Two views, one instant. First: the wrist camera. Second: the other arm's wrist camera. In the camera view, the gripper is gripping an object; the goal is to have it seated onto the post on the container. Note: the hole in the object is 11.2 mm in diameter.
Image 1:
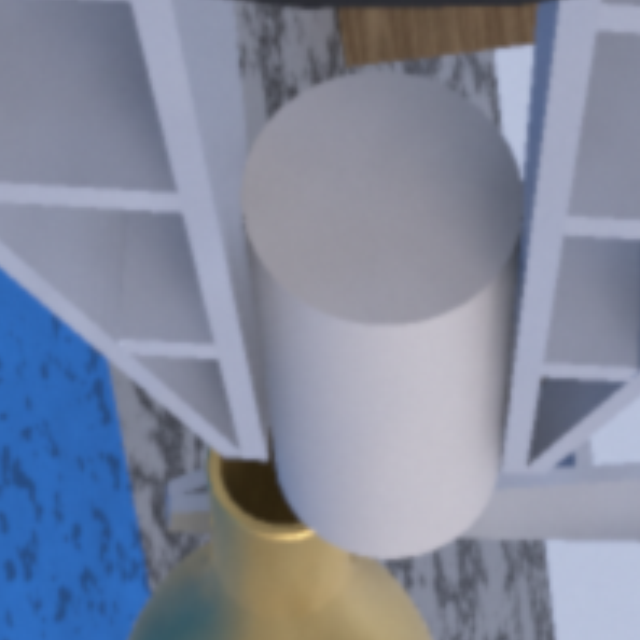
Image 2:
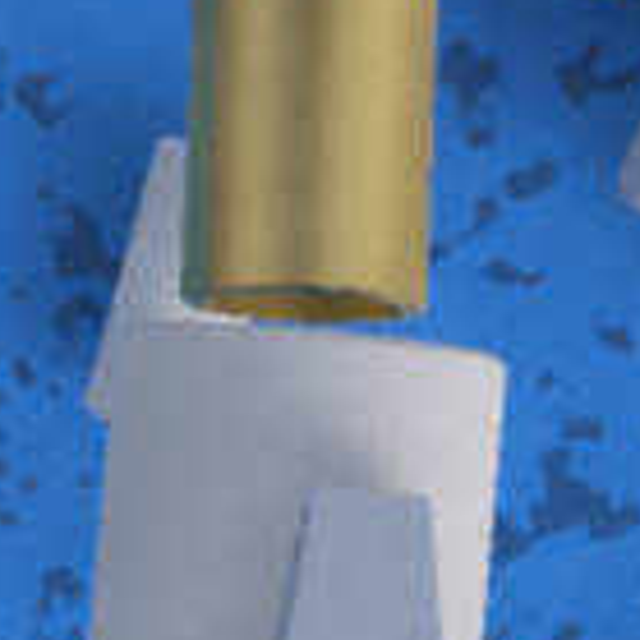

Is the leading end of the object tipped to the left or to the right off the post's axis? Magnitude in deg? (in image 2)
Right, 3°
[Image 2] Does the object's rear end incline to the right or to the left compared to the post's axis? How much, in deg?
Left, 3°
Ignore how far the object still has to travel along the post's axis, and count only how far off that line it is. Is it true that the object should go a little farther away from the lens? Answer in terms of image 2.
Yes
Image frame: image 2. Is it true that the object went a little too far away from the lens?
No
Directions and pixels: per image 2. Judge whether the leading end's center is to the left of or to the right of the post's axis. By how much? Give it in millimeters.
Right, 0.5 mm
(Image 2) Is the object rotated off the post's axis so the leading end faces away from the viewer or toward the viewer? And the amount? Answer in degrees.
Toward, 3°
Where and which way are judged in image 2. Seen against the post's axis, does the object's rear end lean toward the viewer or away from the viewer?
Away
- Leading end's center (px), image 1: [387, 456]
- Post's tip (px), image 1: [281, 466]
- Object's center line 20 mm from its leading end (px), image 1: [385, 300]
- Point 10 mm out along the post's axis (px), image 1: [281, 404]
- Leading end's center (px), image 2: [313, 342]
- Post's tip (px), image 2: [303, 307]
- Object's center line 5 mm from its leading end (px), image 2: [301, 468]
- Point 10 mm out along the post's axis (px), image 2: [294, 545]
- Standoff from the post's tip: 2.3 mm
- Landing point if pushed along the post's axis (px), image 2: [315, 283]
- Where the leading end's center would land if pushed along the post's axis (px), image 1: [386, 469]
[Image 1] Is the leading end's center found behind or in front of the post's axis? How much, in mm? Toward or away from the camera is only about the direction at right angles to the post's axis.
Behind, 0.4 mm
